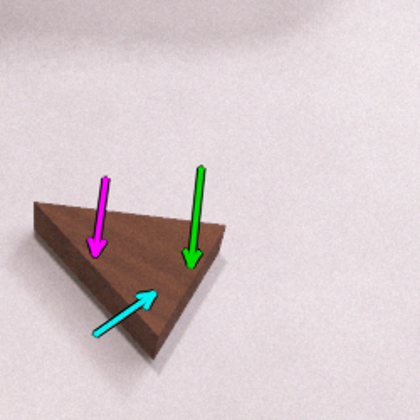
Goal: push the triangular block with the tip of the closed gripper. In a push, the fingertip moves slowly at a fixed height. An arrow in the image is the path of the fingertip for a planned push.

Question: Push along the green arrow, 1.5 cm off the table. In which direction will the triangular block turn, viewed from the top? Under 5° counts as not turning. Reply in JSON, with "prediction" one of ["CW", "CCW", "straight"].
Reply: {"prediction": "CW"}
